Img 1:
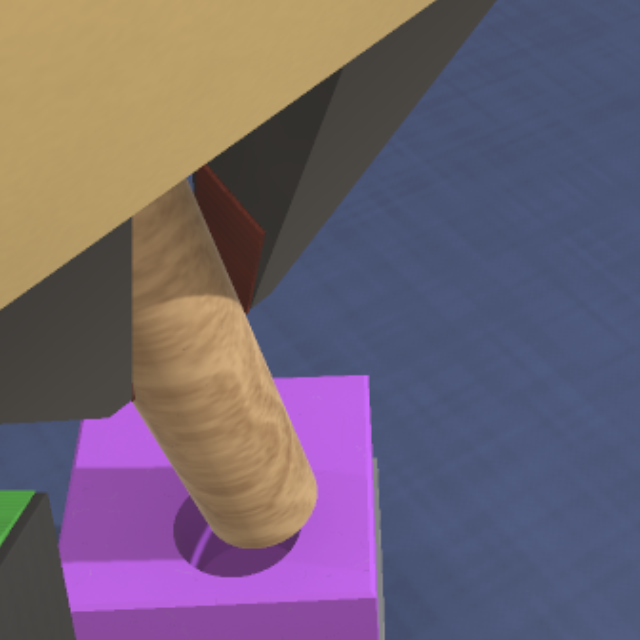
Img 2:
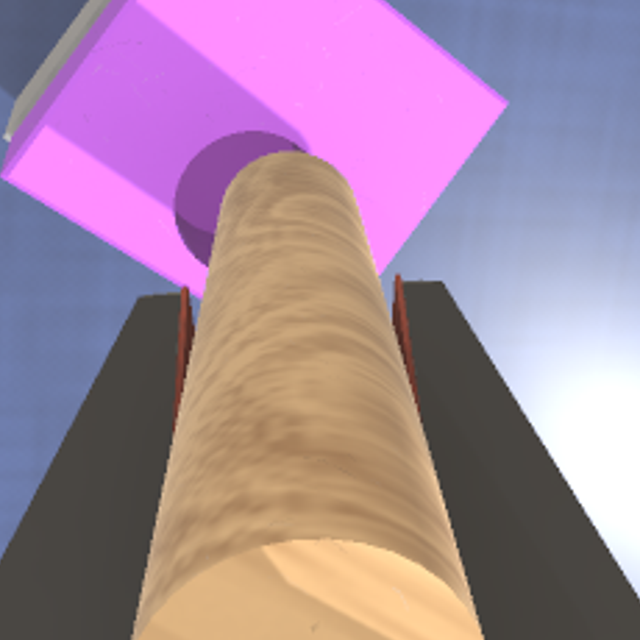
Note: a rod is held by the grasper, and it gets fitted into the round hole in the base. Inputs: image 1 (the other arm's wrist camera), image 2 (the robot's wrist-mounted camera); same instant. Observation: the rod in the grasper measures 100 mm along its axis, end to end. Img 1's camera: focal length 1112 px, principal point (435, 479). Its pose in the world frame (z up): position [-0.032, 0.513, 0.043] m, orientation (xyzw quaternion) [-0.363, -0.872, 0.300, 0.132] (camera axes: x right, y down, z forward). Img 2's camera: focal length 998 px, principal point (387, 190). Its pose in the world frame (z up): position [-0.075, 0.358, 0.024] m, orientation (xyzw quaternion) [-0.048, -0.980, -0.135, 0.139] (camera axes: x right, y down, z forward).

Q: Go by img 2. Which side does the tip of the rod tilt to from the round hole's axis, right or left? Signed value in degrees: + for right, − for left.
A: 10.6
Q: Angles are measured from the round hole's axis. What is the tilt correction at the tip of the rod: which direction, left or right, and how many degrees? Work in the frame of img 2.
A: Left, 10.6°
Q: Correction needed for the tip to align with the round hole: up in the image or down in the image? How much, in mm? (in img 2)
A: Up, 1.2 mm
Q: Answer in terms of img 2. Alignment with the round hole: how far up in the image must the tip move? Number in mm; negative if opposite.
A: 1.2
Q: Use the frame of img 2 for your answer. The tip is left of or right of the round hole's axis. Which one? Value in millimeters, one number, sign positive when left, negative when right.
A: -5.1
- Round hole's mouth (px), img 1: (237, 524)
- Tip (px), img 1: (261, 497)
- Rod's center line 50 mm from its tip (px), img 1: (171, 325)
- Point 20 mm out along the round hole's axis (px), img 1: (222, 455)
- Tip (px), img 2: (290, 218)
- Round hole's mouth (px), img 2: (251, 205)
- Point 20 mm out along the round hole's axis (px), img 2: (274, 244)
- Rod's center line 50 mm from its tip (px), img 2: (295, 350)
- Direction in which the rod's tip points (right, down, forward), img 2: [-0.11, -0.25, 0.96]
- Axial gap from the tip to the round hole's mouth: 4.7 mm
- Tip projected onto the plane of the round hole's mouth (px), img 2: (284, 210)
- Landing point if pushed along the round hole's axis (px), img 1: (263, 513)
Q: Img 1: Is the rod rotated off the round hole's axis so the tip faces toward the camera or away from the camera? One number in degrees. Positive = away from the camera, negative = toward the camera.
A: 4.3
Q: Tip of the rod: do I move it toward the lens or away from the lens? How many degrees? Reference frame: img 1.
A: Toward the lens, 4.3°
